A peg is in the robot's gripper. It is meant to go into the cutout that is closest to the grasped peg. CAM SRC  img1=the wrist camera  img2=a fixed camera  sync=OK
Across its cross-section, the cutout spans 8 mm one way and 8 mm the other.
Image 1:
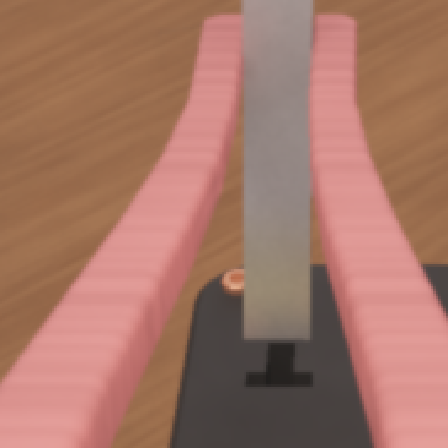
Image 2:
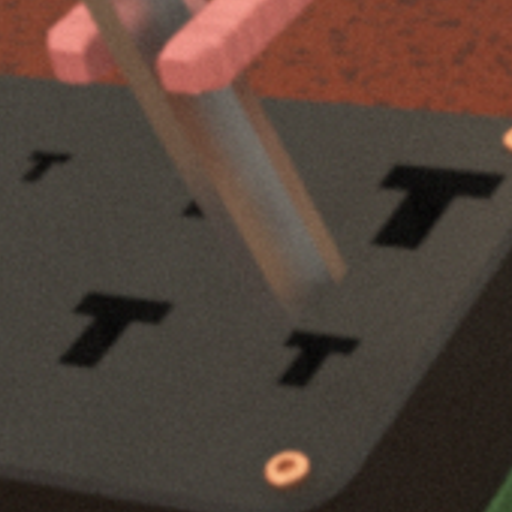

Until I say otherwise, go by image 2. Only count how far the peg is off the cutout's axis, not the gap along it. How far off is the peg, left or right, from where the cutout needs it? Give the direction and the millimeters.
1 mm right

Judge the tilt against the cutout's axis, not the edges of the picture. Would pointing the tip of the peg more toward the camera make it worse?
No

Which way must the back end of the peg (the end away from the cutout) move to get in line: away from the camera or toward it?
Away from the camera

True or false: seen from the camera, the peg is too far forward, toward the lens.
False

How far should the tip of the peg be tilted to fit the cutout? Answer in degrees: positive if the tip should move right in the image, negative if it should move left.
-7°
